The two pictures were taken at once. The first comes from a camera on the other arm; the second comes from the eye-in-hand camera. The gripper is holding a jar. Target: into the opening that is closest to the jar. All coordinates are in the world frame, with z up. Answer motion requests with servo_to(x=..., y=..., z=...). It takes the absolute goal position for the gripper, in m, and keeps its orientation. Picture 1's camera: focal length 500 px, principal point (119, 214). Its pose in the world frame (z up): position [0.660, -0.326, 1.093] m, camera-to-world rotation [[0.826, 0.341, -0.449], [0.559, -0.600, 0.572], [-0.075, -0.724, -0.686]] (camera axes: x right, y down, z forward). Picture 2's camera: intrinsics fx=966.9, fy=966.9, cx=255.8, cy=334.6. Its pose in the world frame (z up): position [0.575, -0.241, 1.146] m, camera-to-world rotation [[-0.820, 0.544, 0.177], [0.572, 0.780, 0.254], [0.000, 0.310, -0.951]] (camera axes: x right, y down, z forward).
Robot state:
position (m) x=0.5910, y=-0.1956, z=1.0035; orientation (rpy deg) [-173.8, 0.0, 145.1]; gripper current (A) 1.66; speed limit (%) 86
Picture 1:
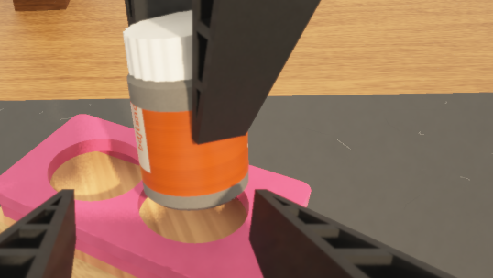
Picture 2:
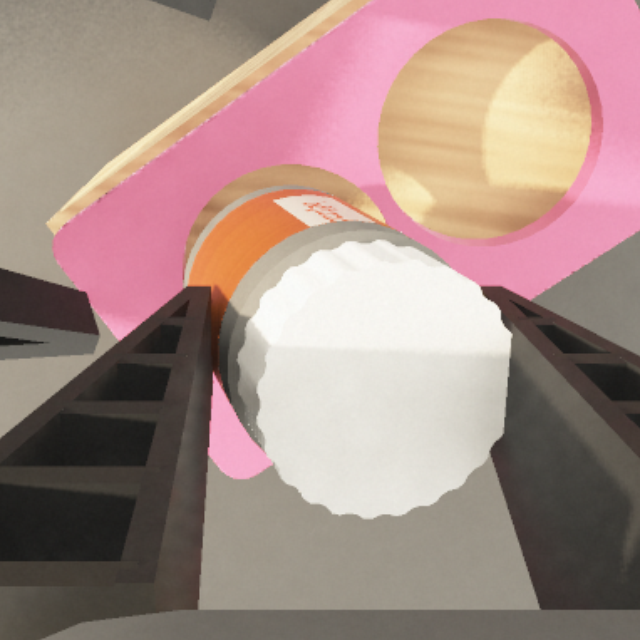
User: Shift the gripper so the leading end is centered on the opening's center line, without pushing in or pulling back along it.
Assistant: servo_to(x=0.5896, y=-0.1946, z=1.0035)
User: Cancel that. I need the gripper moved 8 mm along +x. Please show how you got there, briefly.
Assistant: Now at x=0.5910, y=-0.1956, z=1.0035
Move by x=0.0080, y=0.0000, z=0.0000
x: 0.5910 + 0.0080 = 0.5990
y: -0.1956 + 0.0000 = -0.1956
z: 1.0035 + 0.0000 = 1.0035
Answer: servo_to(x=0.5990, y=-0.1956, z=1.0035)
